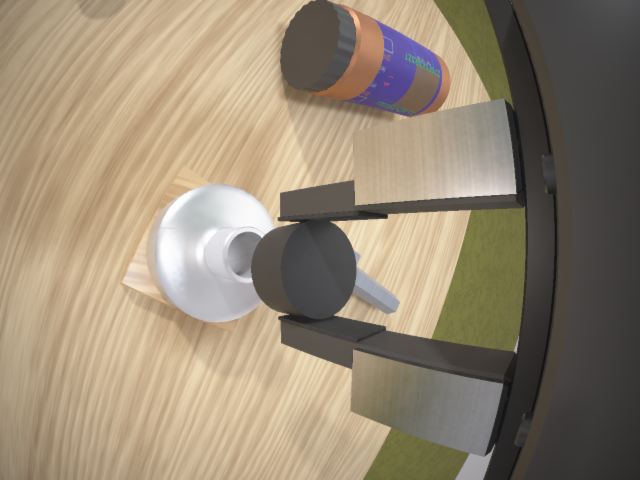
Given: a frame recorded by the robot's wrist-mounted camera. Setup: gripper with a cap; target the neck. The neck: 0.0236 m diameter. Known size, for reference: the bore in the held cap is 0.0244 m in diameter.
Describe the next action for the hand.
Tilt the cap's rear end 4° down in the image, pivoting on its leading end. Move the cap 4.0 mm up in the image and 2.2 mm farther from the camera. Then push it straight on.
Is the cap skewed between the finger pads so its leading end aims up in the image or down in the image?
down
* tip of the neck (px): [248, 254]
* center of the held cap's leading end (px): [289, 269]
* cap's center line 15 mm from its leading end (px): [320, 268]
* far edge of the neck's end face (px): [271, 257]
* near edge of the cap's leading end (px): [250, 266]
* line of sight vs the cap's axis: 35°
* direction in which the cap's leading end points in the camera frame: [-0.64, 0.09, 0.76]
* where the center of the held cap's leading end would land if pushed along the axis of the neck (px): [243, 264]
